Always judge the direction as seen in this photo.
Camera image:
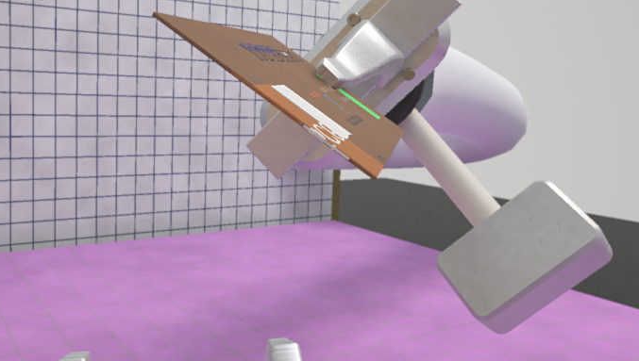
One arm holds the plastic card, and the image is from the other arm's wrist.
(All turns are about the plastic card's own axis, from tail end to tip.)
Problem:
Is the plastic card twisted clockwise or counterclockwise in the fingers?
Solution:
Counterclockwise
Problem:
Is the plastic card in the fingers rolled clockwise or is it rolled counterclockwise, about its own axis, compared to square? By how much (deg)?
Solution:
Counterclockwise, 10°
